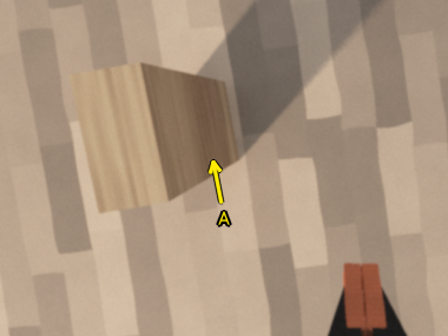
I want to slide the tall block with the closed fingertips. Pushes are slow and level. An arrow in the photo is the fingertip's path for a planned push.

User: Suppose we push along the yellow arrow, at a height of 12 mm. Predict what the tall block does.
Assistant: It slides along with almost no turn.
